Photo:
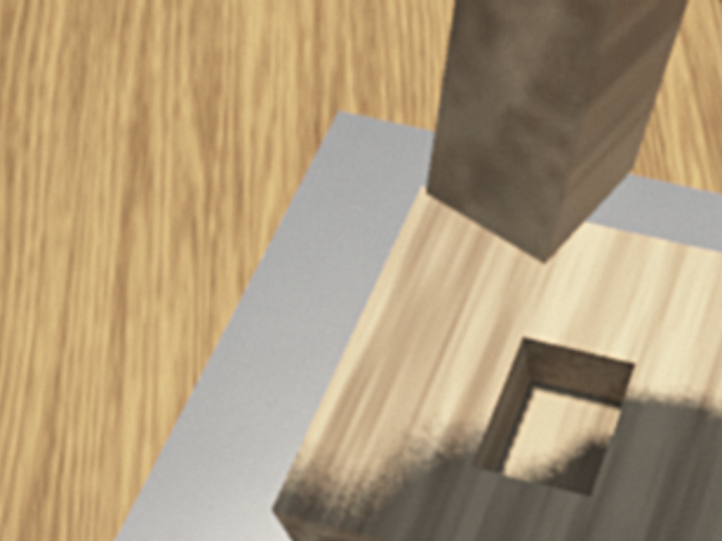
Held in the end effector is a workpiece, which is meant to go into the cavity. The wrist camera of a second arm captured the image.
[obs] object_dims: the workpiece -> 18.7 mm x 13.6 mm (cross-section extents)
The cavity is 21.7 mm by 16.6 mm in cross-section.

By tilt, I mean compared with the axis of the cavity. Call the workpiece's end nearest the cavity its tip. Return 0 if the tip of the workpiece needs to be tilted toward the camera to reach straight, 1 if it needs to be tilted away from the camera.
1

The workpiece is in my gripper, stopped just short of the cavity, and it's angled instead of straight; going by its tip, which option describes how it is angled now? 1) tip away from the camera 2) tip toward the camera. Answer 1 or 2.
2

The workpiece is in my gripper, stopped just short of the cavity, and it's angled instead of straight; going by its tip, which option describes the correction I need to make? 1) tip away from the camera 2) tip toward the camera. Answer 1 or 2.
1

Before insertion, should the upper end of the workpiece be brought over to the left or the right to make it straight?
left

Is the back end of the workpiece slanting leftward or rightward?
It slants rightward.

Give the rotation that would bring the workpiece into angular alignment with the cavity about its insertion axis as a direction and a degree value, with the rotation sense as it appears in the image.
anticlockwise 13 deg

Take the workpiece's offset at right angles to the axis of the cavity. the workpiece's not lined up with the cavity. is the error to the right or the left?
to the right
